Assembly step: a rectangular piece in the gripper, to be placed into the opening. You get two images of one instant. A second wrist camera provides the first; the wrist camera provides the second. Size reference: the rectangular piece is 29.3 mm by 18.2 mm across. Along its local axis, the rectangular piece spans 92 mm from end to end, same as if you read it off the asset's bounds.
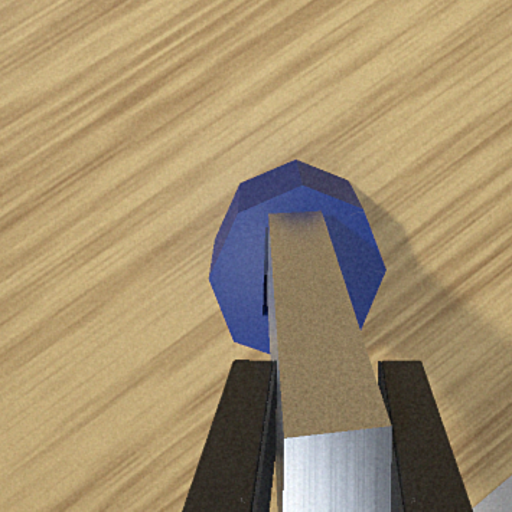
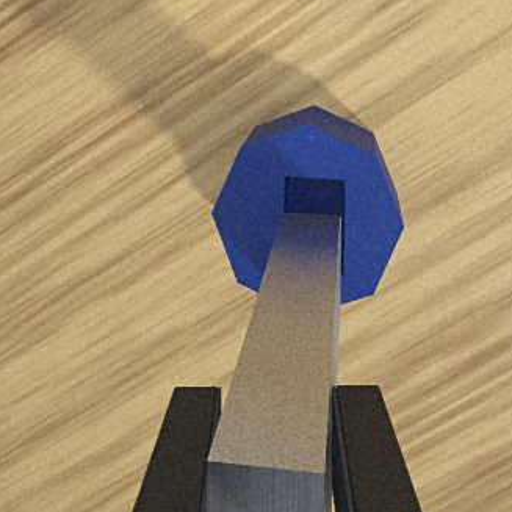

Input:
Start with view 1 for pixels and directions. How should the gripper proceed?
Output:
Move the rectangular piece 0.0016 m left and 0.0082 m to the far side. Then guide it straight in.

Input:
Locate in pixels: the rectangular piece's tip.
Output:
[294, 255]

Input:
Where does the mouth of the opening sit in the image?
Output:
[292, 270]

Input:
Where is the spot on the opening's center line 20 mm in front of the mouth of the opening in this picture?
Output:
[297, 303]

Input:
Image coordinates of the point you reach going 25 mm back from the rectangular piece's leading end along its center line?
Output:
[301, 296]

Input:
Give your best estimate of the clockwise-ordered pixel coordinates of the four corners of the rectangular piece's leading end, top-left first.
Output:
[268, 213], [321, 210], [320, 296], [267, 300]

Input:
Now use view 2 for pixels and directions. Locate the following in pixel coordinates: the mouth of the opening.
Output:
[313, 225]

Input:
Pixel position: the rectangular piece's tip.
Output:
[311, 259]

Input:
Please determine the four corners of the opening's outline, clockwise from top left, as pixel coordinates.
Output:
[284, 176], [345, 180], [343, 275], [282, 270]

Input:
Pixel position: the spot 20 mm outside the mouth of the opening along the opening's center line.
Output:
[308, 254]

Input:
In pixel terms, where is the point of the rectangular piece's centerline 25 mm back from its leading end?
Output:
[304, 305]

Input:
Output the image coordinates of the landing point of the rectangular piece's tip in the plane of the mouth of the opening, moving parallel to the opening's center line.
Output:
[312, 251]

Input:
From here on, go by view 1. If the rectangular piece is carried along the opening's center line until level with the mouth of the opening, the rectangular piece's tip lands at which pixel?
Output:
[293, 246]

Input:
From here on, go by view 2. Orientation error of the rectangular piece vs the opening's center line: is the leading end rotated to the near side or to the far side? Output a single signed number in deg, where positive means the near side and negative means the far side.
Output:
1
